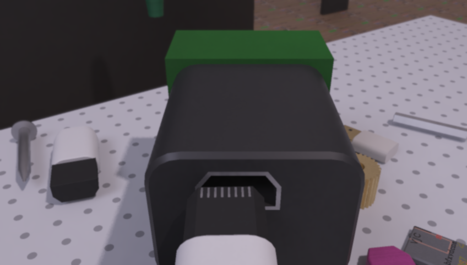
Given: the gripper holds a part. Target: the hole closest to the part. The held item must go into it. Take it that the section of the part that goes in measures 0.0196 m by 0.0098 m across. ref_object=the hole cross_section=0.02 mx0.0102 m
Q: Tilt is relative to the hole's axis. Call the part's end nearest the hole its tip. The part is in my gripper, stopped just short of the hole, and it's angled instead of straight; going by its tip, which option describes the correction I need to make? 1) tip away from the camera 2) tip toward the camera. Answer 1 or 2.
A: 1
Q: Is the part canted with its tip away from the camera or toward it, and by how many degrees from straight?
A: Tip toward the camera, 3.3°
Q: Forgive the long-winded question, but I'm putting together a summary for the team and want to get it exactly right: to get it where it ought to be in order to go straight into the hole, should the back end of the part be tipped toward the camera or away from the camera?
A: Toward
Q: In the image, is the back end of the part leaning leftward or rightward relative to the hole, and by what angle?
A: Rightward, 1.6°
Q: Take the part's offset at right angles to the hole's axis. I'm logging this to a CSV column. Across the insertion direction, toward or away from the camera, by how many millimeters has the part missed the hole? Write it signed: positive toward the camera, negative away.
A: -1.3
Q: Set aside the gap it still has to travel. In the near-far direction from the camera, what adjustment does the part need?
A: Move it nearer the camera.
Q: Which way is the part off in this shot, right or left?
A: It's off to the left.
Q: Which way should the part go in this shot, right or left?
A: It should go right.
